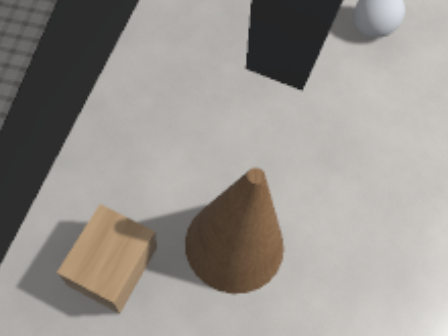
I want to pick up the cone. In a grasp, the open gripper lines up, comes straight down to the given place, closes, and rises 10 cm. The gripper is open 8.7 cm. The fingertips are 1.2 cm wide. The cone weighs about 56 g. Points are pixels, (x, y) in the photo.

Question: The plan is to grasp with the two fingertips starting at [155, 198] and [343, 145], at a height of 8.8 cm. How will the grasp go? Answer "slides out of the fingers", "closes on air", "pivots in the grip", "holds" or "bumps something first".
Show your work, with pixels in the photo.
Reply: Way in: clear.
The fingers overlap it by 0.5 cm from their tips.
Width at the pads: 0.9 cm
Once gripped, the pads press on it about 15° from head-on.
Weight: about 56 g
Center of mass: [239, 229], 0.2 cm horizontally from the middle of where it's gripped
The pads can hold that.
Answer: holds
